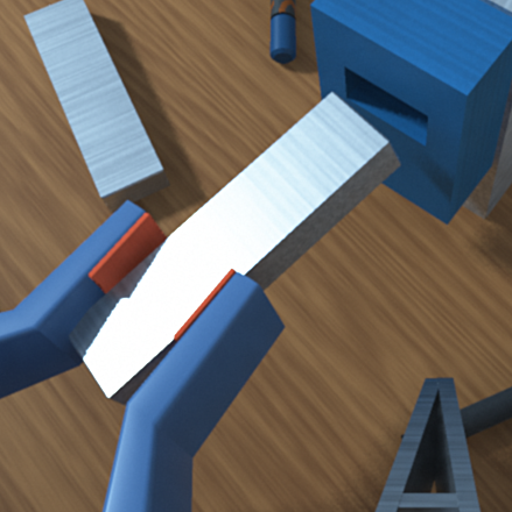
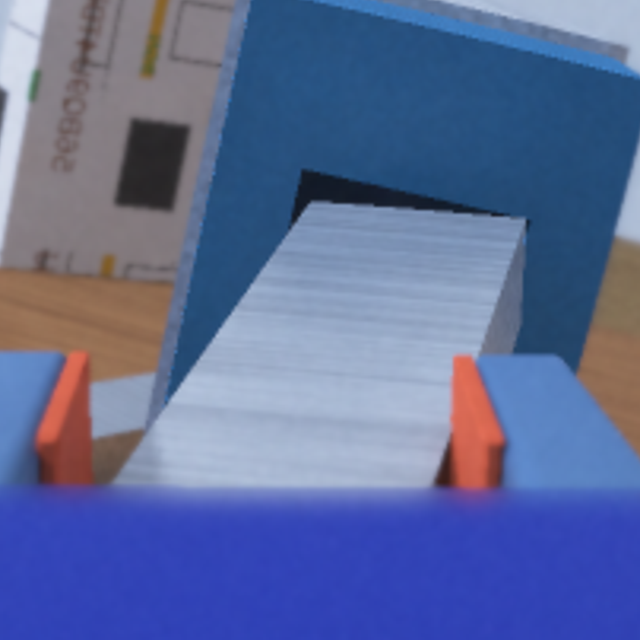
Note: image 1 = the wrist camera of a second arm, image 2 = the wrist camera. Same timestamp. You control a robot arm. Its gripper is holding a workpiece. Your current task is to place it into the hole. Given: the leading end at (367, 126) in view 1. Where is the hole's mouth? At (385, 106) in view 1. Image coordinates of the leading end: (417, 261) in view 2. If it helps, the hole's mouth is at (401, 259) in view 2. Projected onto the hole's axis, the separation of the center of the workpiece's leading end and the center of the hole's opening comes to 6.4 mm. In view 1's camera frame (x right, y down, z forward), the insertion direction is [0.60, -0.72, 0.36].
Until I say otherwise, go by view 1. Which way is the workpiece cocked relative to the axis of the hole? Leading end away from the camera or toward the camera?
toward

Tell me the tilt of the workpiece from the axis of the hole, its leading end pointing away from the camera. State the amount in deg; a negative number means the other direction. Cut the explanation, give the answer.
-14

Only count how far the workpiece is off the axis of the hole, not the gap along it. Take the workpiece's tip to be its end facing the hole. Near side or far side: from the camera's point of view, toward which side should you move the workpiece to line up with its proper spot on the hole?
Far side

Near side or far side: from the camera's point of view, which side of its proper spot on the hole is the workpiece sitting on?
Near side

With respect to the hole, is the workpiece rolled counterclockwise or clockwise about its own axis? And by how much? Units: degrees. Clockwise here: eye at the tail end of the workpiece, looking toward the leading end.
counterclockwise, 12°

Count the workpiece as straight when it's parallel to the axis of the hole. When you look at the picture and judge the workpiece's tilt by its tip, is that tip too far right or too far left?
The tip is too far right.
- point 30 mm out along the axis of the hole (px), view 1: (289, 220)
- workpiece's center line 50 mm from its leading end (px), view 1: (168, 307)
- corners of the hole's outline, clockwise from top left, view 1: (344, 66), (428, 116), (425, 146), (346, 98)
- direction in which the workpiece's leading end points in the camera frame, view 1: [0.73, -0.67, 0.12]
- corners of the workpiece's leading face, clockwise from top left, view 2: (317, 205), (521, 221), (516, 317), (317, 299)
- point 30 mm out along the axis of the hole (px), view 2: (433, 360)
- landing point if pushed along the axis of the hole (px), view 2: (411, 243)
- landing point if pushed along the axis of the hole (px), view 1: (387, 103)
